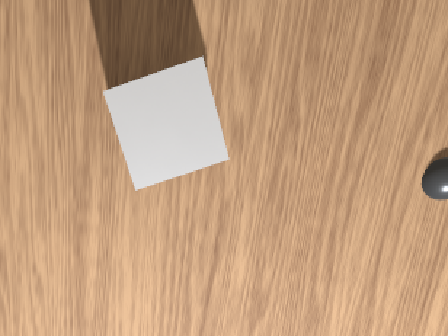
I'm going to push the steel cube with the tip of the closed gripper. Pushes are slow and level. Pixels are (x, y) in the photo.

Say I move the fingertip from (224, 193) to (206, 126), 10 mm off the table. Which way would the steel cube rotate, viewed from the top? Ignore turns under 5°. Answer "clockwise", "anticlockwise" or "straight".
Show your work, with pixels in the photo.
In the photo, it goes mostly up.
The center of mass is at (164, 126).
The push's line passes right of the center of mass.
Pushing up, right of the center of mass, turns it counterclockwise.
Answer: anticlockwise
